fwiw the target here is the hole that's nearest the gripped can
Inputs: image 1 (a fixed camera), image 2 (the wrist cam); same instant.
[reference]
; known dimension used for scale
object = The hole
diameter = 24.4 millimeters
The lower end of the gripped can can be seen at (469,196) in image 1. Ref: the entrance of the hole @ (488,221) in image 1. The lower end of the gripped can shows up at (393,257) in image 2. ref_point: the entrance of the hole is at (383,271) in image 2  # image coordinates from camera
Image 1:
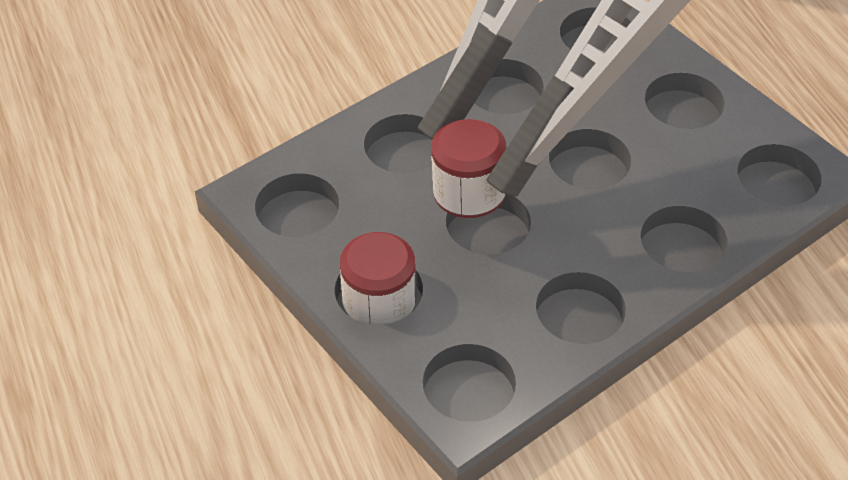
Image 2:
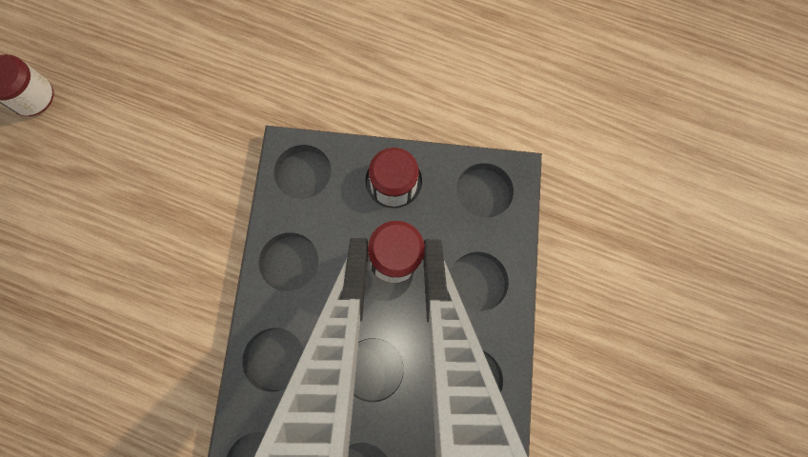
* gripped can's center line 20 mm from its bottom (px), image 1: (468,145)
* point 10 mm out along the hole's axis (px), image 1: (489,198)
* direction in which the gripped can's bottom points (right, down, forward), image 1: [0.04, 0.67, 0.74]
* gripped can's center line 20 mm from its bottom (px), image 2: (396,248)
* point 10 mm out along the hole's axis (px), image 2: (383,267)
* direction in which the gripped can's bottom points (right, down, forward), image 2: [-0.07, 0.22, 0.97]
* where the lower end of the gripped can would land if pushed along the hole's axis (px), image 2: (393,262)
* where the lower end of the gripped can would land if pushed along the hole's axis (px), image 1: (469,220)
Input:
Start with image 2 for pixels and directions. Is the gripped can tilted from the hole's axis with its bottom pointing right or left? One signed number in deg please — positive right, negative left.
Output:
-3
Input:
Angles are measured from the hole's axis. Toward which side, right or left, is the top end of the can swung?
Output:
right
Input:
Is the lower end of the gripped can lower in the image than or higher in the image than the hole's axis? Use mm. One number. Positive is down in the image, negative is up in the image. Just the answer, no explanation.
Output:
-3.7
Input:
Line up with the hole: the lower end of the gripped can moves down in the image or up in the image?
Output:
down
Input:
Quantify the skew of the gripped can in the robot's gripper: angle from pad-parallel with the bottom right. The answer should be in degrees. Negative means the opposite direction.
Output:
-3
